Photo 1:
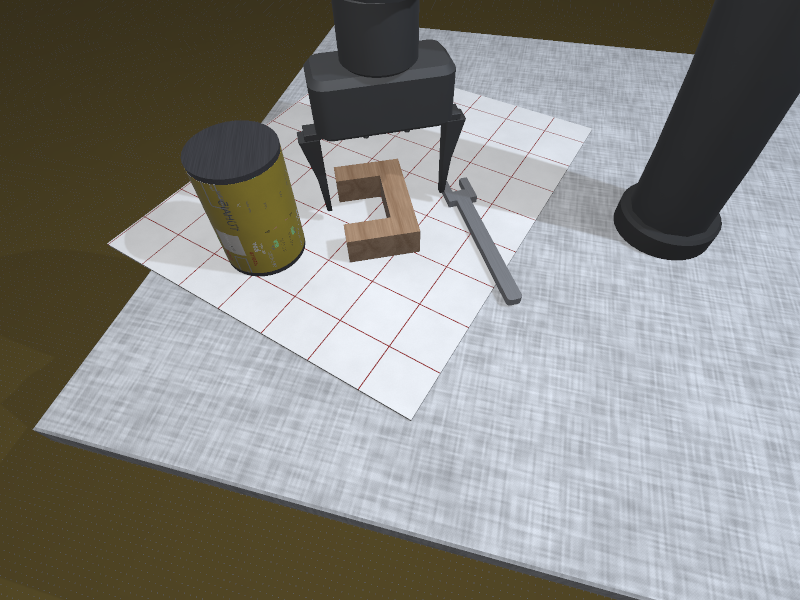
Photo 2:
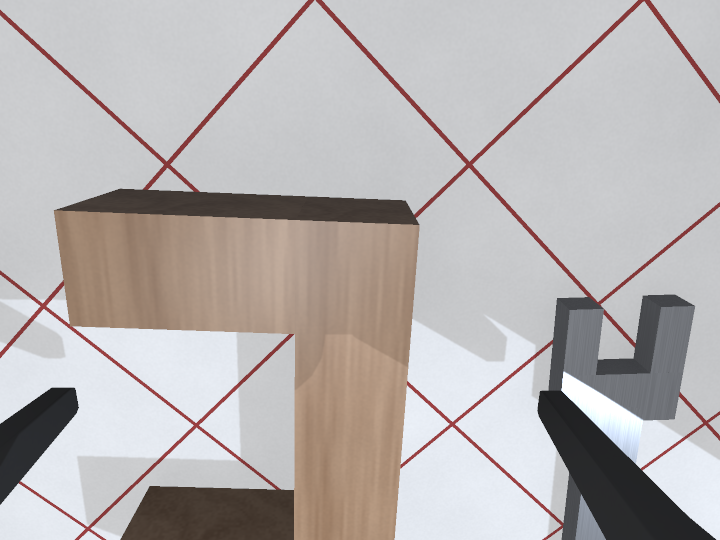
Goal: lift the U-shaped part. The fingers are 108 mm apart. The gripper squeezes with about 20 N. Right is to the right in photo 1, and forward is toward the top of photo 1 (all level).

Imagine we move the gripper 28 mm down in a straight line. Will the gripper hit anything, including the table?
Yes
